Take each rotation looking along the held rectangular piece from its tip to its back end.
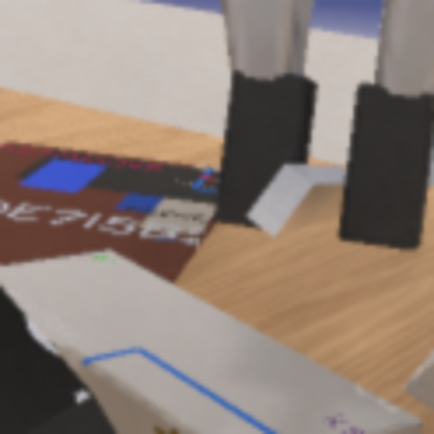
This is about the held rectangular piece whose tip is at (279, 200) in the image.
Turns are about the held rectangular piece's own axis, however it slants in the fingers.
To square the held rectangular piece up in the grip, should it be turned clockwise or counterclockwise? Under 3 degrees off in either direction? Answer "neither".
Counterclockwise
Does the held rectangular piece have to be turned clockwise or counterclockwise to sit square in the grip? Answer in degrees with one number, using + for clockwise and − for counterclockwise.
-29
